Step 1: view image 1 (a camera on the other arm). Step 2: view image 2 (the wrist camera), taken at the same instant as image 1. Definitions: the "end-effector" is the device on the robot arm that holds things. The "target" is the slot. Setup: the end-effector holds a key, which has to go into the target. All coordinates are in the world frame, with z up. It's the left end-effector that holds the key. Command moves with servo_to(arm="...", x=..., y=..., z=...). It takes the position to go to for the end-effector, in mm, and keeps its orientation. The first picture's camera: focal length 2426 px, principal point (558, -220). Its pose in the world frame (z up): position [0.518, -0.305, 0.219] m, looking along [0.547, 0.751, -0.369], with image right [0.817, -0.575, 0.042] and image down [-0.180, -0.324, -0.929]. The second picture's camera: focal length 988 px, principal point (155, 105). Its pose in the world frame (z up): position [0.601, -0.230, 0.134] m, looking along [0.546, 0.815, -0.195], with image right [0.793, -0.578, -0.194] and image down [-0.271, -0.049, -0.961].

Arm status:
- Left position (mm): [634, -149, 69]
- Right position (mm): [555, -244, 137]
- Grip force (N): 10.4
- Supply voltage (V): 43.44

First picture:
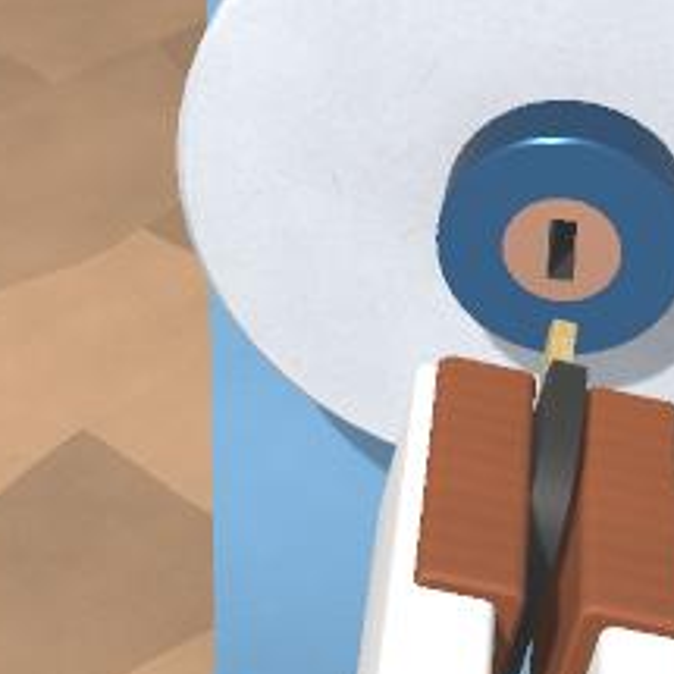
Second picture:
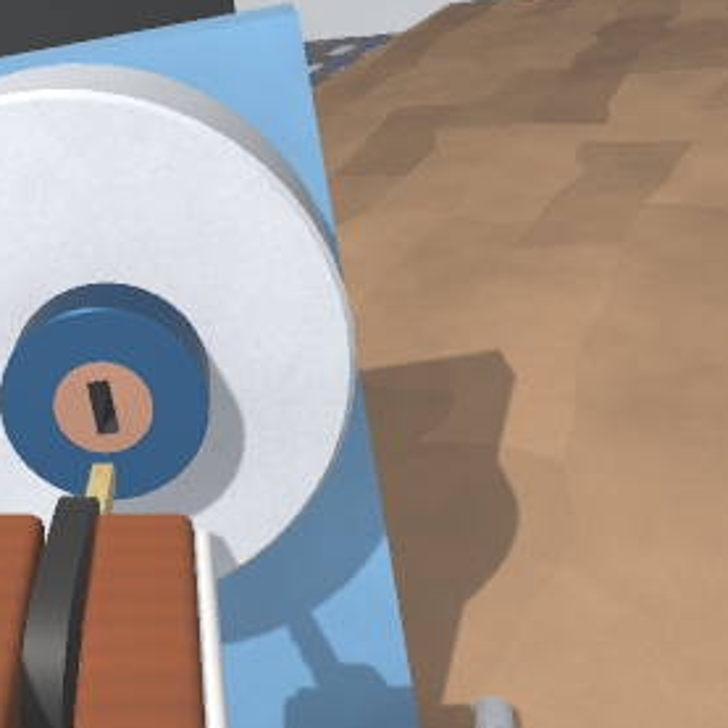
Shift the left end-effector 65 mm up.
servo_to(arm="left", x=634, y=-149, z=134)
